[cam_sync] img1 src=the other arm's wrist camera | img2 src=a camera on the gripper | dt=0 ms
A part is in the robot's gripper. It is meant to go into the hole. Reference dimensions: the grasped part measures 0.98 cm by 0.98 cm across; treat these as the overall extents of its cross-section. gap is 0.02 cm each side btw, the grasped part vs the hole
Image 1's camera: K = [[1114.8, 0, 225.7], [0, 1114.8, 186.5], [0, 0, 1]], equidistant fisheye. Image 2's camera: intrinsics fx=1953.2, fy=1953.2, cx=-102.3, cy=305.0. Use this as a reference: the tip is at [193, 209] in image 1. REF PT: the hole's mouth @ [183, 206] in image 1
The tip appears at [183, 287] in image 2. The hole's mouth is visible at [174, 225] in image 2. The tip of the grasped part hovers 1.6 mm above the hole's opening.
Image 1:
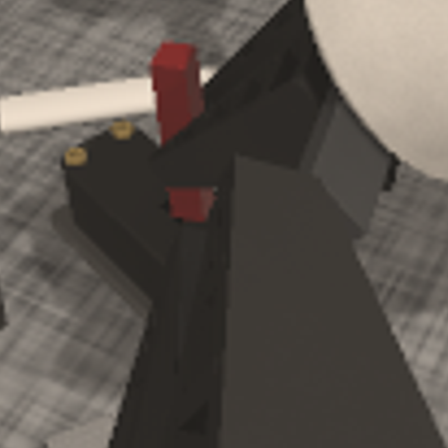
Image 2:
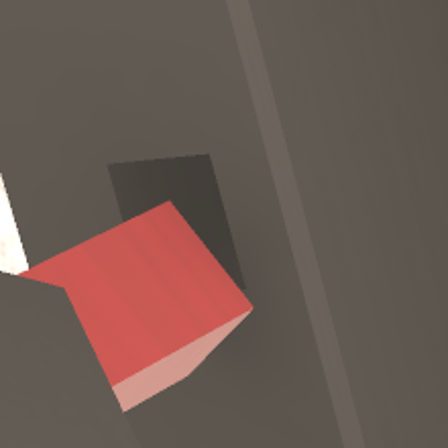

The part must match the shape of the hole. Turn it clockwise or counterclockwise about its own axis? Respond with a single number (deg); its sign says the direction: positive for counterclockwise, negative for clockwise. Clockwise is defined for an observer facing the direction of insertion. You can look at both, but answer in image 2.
-33
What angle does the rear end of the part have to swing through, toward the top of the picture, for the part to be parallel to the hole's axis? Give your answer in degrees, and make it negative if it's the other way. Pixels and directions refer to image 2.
-1
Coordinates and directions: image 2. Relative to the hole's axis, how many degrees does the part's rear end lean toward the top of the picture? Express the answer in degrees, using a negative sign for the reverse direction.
1
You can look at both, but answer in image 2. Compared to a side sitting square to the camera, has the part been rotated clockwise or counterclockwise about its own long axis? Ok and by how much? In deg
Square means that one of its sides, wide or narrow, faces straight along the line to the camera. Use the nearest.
counterclockwise, 14°
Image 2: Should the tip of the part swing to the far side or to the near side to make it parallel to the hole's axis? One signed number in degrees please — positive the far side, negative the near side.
1
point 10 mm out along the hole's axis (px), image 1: [180, 182]
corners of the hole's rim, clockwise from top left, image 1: [159, 205], [186, 188], [207, 207], [180, 224]
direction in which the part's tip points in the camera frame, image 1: [0.07, 0.70, 0.71]
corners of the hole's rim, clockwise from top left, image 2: [106, 164], [209, 153], [246, 289], [142, 291]
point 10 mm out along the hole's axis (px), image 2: [84, 273]
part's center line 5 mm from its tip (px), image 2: [138, 311]
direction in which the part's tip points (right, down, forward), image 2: [0.74, -0.35, 0.58]
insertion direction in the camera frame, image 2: [0.72, -0.36, 0.59]
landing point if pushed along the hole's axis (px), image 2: [197, 279]
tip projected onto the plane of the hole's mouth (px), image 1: [194, 212]
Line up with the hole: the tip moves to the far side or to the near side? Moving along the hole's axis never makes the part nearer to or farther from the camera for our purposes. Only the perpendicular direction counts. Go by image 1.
far side
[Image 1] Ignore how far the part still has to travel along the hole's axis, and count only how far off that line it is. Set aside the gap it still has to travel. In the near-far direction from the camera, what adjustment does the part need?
Move it farther from the camera.
